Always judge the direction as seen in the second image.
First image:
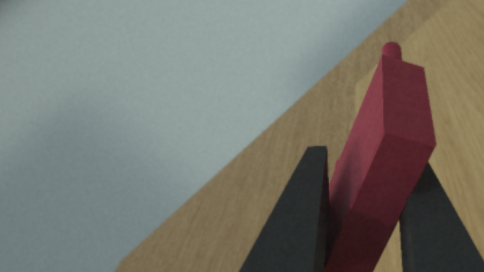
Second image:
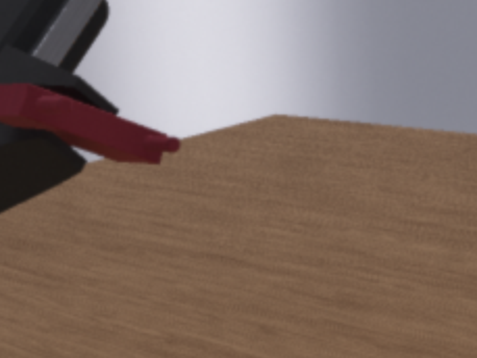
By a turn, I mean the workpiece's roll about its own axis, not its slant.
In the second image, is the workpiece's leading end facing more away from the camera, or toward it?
toward
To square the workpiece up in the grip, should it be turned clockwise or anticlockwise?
clockwise
